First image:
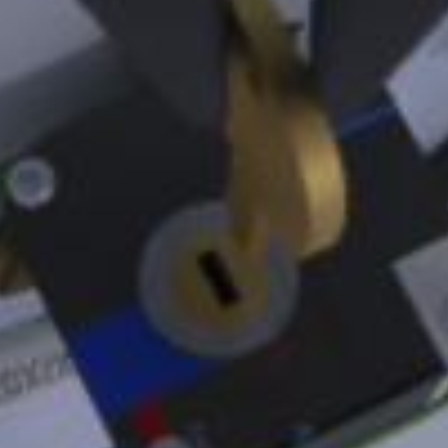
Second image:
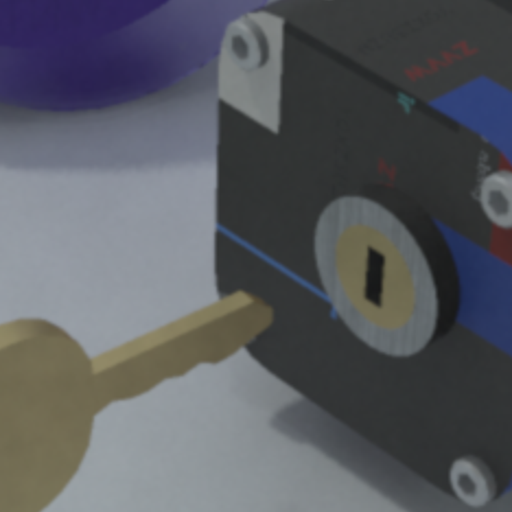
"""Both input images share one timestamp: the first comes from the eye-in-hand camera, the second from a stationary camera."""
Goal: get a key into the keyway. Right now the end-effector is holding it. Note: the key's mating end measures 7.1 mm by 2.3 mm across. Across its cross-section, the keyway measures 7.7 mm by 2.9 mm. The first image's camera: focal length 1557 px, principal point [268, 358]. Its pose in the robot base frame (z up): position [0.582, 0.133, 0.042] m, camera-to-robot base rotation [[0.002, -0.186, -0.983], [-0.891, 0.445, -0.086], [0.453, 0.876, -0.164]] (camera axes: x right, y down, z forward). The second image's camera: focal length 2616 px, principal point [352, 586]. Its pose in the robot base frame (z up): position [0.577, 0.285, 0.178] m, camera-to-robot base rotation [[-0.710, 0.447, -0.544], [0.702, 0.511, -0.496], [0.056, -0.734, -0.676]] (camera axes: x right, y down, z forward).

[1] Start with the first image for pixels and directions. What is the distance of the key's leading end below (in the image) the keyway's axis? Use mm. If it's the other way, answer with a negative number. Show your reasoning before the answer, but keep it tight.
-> Tip at [242, 234], keyway at [218, 278]
Gap along the axis ≈ 14.0 mm
Pushed straight in, it lands at [243, 263]
Its miss has a component of 14.8 px toward the top of the picture
Scale that way ≈ 7.74 px/mm
Offset = 14.8 / 7.74 = 1.9 mm
Answer: -1.9

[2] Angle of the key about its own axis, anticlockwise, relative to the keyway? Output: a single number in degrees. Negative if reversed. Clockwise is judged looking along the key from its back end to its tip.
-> -3

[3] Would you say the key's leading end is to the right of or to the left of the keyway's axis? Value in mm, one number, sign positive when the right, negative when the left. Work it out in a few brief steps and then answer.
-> Tip at [242, 234], keyway at [218, 278]
Gap along the axis ≈ 14.0 mm
Pushed straight in, it lands at [243, 263]
Its miss has a component of 25.3 px to the right
Scale that way ≈ 7.96 px/mm
Offset = 25.3 / 7.96 = 3.2 mm
Answer: 3.2

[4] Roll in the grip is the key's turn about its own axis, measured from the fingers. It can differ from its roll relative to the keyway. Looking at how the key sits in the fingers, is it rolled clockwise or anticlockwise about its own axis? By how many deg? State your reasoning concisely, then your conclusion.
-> Across its tip, its midline runs from [233, 237] to [251, 230]
Square in the fingers, that would run from [232, 234] to [252, 234]
So it's rolled about 24° anticlockwise
Answer: 24° anticlockwise

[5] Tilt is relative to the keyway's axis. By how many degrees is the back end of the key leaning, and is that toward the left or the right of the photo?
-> 4°, toward the right.

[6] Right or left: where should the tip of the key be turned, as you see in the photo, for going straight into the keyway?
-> right

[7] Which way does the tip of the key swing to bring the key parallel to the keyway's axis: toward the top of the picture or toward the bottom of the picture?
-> up

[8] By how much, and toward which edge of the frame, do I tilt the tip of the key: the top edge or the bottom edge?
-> 2° toward the top edge
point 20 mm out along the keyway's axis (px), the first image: [213, 236]
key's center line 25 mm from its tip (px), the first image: [255, 160]
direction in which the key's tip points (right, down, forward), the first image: [-0.07, 0.22, 0.97]
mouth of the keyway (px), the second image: [374, 277]
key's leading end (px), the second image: [265, 310]
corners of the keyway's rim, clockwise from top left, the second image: [368, 244], [385, 255], [381, 309], [364, 297]
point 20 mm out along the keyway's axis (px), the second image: [249, 344]
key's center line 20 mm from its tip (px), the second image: [125, 375]
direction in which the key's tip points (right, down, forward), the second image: [0.76, -0.41, 0.50]
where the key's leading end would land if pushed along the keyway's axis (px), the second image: [352, 264]
